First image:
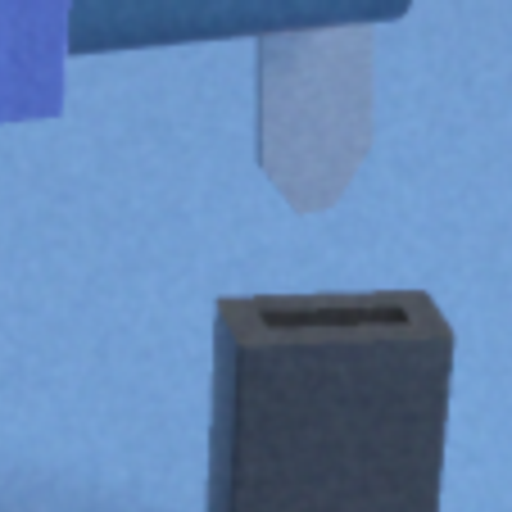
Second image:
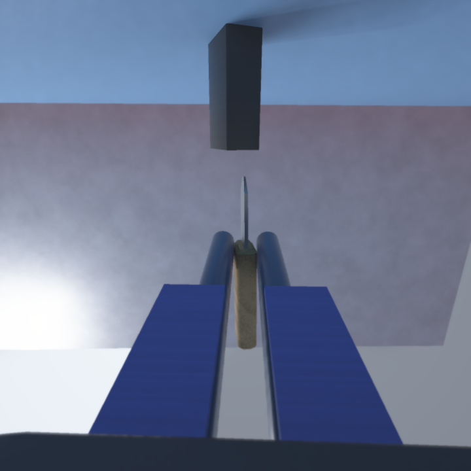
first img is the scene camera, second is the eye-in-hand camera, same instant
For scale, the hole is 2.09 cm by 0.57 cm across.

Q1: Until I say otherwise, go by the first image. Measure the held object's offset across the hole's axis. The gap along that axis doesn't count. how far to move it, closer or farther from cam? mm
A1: closer, 4 mm
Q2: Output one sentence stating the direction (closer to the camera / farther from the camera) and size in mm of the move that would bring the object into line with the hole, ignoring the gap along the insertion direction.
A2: Move it 4 mm closer to the camera.
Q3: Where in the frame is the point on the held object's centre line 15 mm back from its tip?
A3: [315, 104]
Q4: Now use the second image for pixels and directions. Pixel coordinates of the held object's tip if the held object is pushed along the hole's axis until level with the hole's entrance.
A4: [244, 149]
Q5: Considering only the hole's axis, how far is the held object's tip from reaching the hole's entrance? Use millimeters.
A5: 14 mm
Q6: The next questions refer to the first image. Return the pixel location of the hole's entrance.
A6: [334, 317]
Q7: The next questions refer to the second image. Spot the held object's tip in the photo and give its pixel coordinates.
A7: [243, 176]
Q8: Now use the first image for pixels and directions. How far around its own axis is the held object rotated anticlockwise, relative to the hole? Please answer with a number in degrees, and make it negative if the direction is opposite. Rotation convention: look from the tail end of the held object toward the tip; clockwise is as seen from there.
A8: 13.9
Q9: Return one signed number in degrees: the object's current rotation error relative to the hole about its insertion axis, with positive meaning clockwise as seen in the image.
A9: -13.9
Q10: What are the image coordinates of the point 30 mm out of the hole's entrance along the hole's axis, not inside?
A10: [349, 107]
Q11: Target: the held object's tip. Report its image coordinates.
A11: [314, 210]
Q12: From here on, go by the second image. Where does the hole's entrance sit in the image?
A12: [232, 149]
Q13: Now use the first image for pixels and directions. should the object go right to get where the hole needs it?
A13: yes
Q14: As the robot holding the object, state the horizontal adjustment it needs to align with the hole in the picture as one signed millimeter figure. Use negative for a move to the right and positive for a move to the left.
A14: -4 mm
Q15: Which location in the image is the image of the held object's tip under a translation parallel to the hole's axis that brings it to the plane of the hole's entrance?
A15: [308, 302]
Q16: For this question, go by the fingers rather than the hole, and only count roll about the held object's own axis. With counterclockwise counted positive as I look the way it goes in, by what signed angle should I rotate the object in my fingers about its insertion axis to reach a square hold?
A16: 7.1°
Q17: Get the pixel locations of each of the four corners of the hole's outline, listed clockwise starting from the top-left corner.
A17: [257, 311], [401, 305], [411, 322], [267, 328]
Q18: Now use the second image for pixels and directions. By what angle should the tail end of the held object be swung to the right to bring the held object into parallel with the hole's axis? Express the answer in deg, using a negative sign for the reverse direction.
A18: -1.3
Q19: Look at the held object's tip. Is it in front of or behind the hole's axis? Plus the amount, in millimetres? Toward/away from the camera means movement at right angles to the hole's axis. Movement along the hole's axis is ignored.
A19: 1 mm in front
